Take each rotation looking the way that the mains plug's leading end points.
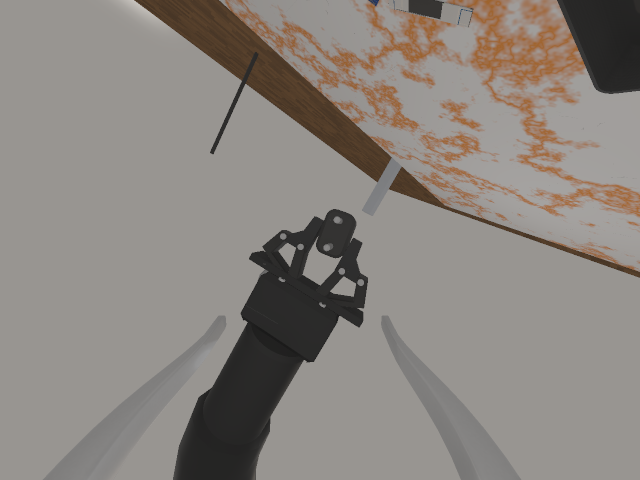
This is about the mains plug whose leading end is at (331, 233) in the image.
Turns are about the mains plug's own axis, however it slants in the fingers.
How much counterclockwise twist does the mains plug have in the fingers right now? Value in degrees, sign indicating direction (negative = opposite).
-9
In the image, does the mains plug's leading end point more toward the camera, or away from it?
Toward
